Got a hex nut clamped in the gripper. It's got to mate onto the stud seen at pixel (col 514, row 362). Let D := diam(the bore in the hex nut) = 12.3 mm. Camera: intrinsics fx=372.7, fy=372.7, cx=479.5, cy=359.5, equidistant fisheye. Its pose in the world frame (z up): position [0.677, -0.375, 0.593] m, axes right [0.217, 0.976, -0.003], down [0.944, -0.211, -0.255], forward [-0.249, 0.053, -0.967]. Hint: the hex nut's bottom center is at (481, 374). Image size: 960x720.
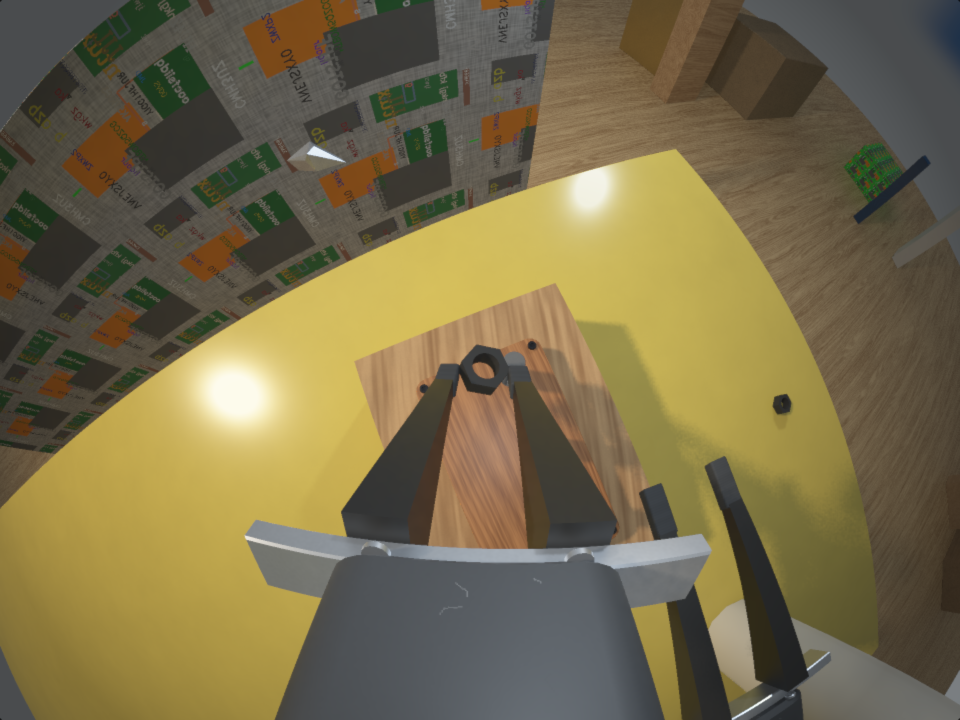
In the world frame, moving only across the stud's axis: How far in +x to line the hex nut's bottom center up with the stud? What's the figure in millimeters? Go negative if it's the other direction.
-5.3
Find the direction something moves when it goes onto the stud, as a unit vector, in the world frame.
[0.00, 0.00, -1.00]
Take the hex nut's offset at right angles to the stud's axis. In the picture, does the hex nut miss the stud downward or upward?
It misses downward in the picture.
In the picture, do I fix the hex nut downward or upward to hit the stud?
Fix it upward in the picture.
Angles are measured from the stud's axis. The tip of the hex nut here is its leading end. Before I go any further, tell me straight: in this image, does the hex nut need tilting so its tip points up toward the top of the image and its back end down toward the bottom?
Yes
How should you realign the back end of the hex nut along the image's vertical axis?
Tilt it down
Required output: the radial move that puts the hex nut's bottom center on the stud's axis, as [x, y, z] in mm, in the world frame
[-5.3, 18.4, 0.0]
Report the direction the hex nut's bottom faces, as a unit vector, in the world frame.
[0.13, -0.25, -0.96]
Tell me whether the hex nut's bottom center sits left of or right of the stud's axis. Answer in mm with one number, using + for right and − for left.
-16.8
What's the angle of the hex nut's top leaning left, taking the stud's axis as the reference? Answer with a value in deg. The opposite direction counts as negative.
-12
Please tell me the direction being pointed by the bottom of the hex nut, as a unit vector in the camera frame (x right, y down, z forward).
[-0.21, 0.42, 0.88]
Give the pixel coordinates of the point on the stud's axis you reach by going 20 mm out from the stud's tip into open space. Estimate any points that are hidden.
(518, 351)
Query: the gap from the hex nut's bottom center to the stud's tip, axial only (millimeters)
12.6 mm
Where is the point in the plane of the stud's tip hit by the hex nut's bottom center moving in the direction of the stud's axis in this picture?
(481, 380)
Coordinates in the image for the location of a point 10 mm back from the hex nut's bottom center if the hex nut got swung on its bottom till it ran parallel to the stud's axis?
(481, 369)
